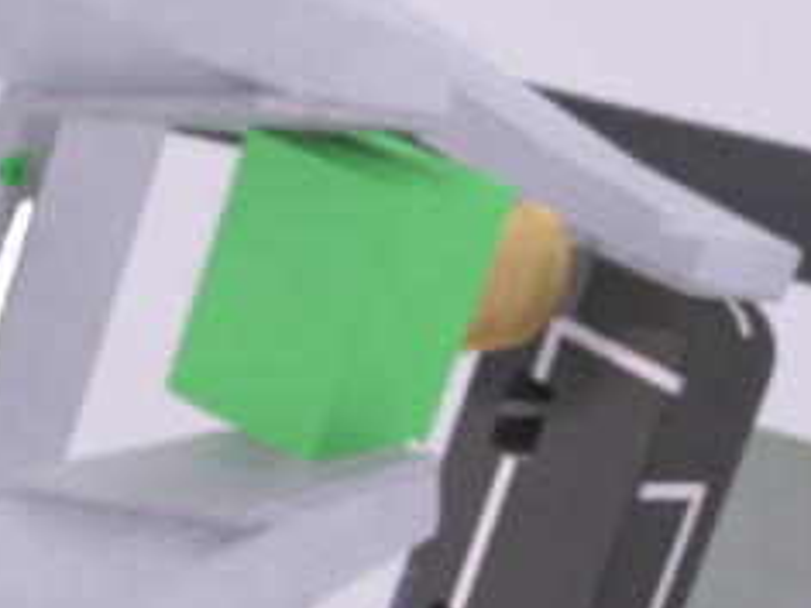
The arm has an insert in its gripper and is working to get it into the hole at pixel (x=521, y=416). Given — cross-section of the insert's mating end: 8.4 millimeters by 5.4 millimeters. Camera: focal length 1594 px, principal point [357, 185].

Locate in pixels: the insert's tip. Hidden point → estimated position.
[563, 271]

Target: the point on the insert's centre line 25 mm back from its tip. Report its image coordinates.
[462, 279]

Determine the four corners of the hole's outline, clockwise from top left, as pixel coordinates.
[515, 365], [556, 388], [527, 469], [487, 443]

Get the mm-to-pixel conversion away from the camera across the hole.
7.5

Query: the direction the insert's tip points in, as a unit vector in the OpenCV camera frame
[0.47, 0.02, 0.88]

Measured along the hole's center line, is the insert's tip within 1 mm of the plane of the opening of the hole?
Yes

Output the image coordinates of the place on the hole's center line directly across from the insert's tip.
[515, 416]

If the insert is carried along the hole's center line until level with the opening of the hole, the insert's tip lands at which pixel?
[569, 272]

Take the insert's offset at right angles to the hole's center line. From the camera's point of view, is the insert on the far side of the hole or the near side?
The near side

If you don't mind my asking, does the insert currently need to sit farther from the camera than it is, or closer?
farther

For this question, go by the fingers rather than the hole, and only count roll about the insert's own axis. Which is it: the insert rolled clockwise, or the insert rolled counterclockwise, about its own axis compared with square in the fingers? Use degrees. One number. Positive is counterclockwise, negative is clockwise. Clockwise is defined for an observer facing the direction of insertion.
-19

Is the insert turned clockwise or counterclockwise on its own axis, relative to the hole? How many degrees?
0°

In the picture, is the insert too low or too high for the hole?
It's too high in the picture.

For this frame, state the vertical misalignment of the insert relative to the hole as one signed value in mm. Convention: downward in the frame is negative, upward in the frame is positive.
+15.2 mm

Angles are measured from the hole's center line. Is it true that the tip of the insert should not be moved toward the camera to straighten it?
No

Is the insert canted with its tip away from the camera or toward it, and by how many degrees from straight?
Tip away from the camera, 18°

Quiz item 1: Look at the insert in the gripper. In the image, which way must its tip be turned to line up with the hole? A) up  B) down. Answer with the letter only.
B

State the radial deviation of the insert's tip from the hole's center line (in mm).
15.9
